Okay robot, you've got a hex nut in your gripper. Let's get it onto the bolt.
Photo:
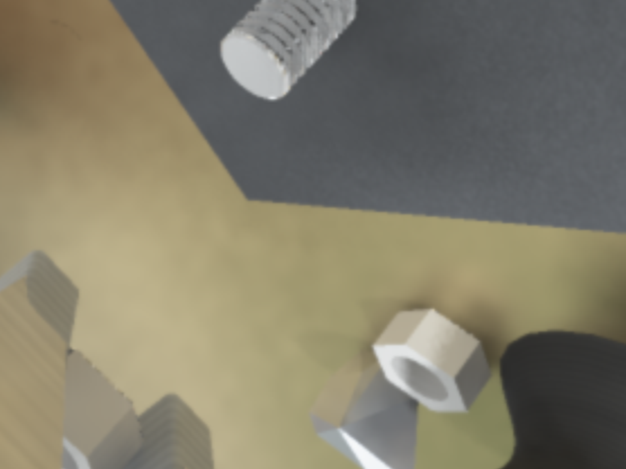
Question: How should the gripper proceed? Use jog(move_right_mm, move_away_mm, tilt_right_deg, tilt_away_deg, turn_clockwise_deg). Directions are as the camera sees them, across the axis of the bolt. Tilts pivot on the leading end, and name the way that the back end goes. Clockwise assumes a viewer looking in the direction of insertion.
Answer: jog(-9.3, -16.6, 2, 4, 0)
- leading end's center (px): (91, 389)
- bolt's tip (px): (252, 68)
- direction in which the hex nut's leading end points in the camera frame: [0.64, -0.63, 0.44]
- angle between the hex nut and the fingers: 53 deg
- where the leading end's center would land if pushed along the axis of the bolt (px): (267, 190)
